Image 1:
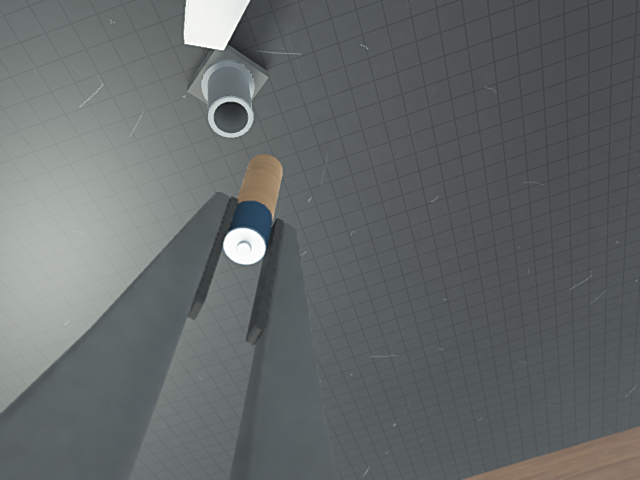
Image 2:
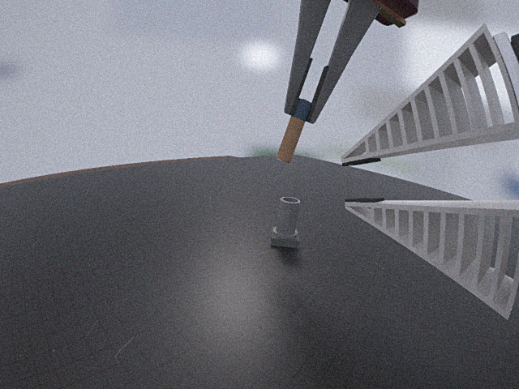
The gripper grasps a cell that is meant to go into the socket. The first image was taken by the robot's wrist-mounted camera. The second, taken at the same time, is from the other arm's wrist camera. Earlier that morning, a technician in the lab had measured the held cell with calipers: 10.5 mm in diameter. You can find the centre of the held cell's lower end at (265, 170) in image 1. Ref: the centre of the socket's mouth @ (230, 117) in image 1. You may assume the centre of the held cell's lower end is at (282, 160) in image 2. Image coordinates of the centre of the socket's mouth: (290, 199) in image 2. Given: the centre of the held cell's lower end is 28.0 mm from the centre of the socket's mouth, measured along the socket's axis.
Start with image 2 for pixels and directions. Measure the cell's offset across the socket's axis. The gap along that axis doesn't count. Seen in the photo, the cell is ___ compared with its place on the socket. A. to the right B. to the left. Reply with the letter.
B
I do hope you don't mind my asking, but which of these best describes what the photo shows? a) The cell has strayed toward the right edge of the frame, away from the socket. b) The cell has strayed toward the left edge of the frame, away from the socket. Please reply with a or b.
b
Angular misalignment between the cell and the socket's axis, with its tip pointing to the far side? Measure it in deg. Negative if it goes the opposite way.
-2
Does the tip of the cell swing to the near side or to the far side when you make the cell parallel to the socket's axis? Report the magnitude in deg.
Far side, 2 deg
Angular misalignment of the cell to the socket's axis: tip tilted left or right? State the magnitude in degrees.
Left, 13 deg
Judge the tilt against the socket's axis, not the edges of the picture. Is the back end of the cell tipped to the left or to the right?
right
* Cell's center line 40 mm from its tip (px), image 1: (246, 238)
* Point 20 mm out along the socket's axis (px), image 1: (233, 146)
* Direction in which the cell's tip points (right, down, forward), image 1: [0.04, -0.51, 0.86]
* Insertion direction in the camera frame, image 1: [-0.15, -0.61, 0.78]
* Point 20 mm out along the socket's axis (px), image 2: (294, 172)
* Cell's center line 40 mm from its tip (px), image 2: (302, 106)
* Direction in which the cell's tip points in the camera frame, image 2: [-0.33, 0.91, 0.26]
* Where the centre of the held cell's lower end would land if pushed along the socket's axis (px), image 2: (277, 199)
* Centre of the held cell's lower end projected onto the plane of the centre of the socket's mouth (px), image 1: (258, 127)
